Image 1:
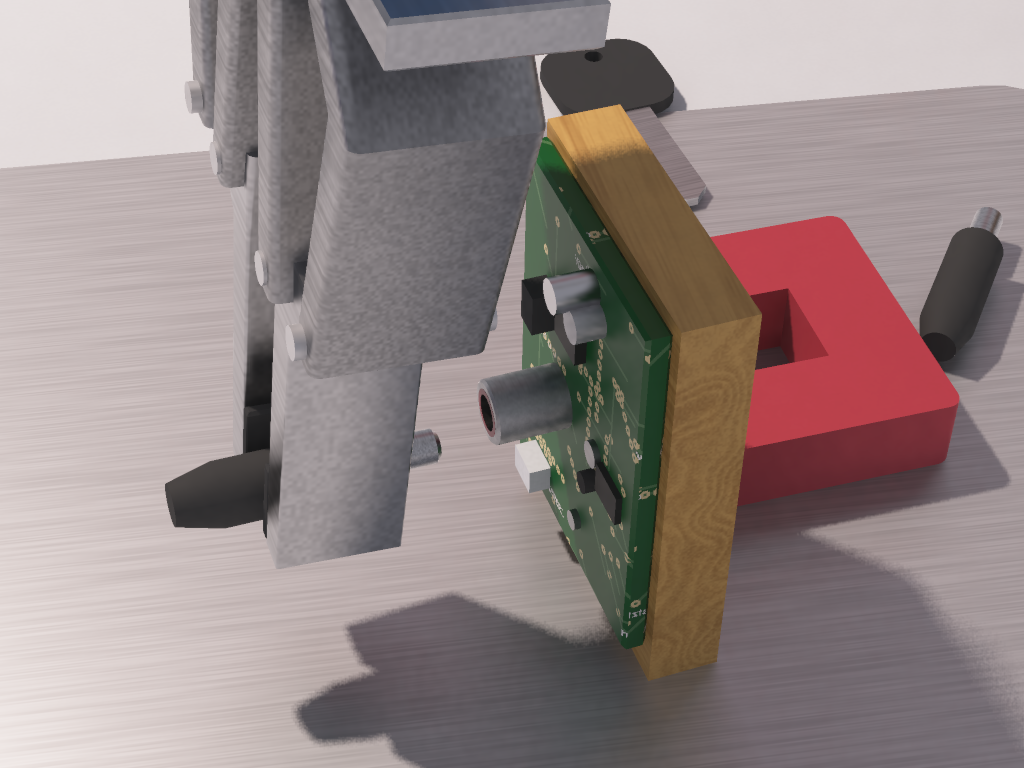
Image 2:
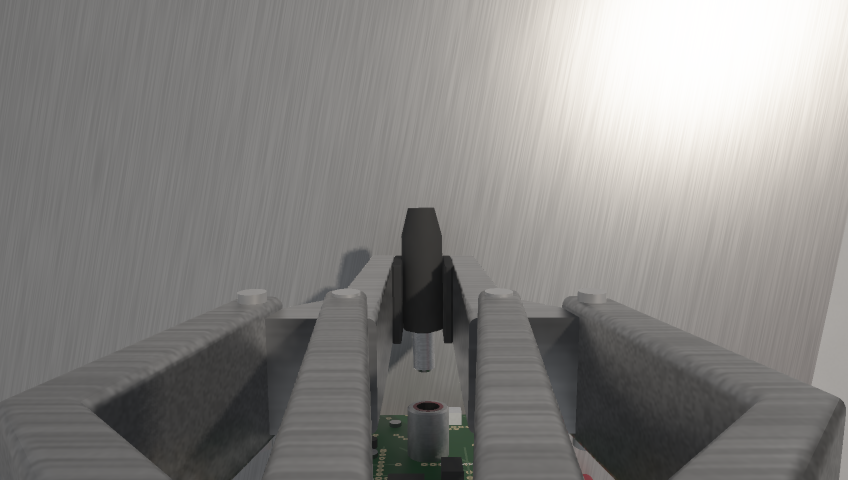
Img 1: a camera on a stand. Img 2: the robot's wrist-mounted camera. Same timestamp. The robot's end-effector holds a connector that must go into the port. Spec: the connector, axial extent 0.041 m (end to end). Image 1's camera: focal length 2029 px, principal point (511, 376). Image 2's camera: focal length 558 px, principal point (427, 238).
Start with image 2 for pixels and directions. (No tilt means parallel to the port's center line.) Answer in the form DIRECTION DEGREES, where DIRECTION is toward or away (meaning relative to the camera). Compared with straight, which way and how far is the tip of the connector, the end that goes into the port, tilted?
away 2.1
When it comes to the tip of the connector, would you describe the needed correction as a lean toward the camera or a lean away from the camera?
Toward
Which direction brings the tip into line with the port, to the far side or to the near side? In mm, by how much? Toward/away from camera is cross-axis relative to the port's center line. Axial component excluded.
3 mm to the near side
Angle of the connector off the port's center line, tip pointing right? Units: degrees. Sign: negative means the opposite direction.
1.0
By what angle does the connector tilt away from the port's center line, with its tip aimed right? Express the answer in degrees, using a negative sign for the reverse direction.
1.0
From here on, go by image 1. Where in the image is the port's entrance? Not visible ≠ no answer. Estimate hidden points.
(486, 412)
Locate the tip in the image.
(437, 444)
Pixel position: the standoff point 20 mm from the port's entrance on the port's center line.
(361, 442)
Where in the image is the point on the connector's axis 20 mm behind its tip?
(311, 473)
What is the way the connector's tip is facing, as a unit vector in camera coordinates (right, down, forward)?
[0.93, -0.20, 0.29]
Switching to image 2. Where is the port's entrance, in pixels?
(428, 406)
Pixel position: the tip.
(424, 370)
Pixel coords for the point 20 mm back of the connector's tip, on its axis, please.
(422, 292)
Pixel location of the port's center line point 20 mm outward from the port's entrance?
(428, 327)
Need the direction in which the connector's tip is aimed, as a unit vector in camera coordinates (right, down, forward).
[0.02, 1.00, 0.08]
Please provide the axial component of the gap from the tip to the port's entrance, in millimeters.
8
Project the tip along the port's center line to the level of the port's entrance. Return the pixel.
(424, 402)
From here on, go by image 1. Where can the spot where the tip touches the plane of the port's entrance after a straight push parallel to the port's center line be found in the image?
(488, 432)
